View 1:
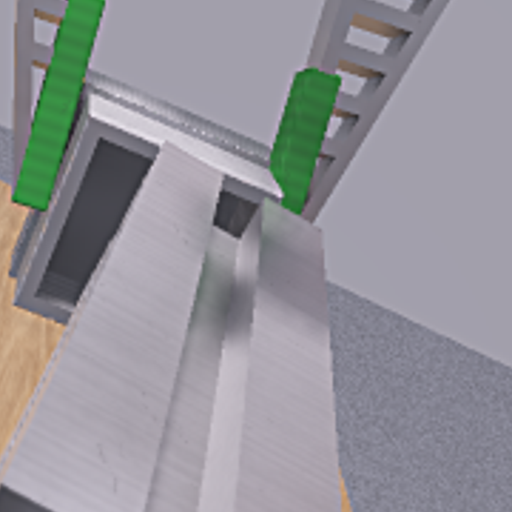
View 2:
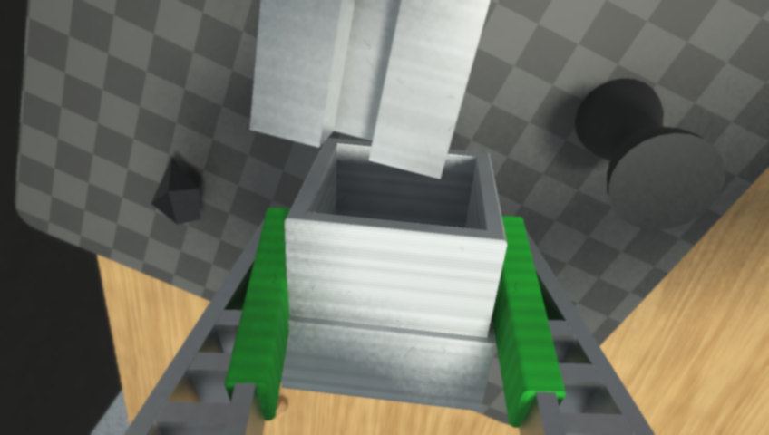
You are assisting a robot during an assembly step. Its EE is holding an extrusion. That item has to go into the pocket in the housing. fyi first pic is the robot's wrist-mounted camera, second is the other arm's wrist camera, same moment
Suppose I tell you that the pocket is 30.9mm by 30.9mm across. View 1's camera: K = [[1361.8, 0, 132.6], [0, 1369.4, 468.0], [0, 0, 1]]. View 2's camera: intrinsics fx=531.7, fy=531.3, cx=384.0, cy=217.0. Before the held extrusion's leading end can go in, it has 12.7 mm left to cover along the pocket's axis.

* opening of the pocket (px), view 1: [146, 251]
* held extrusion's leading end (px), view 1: [200, 261]
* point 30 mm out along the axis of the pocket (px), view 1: [153, 303]
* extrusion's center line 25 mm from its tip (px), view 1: [189, 304]
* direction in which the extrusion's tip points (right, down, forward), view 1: [0.11, -0.40, 0.91]
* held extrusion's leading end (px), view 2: [364, 124]
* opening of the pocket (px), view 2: [402, 180]
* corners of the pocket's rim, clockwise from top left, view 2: [337, 143], [476, 156], [487, 230], [306, 211]
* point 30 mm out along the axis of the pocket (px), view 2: [416, 20]
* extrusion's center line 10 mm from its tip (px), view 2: [375, 68]
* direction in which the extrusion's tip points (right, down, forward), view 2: [-0.20, 0.86, 0.48]
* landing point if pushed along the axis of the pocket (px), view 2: [361, 188]
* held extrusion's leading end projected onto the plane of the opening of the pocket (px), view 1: [194, 241]
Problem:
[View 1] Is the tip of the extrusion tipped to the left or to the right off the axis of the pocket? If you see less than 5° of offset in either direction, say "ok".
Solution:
right
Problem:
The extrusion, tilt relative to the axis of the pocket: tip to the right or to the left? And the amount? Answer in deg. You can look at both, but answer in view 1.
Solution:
right, 8°
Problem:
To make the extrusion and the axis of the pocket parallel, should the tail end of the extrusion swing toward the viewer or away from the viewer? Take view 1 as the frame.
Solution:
away
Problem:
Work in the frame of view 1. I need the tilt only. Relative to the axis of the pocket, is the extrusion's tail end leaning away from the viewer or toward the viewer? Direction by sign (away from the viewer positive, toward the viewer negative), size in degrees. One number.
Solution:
-3
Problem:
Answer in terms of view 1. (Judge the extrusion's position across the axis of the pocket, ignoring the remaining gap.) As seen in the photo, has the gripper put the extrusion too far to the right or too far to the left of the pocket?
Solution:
It has put it too far to the right.
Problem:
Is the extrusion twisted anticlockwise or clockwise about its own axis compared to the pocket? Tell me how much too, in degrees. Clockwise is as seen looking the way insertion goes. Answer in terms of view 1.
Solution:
clockwise, 5°
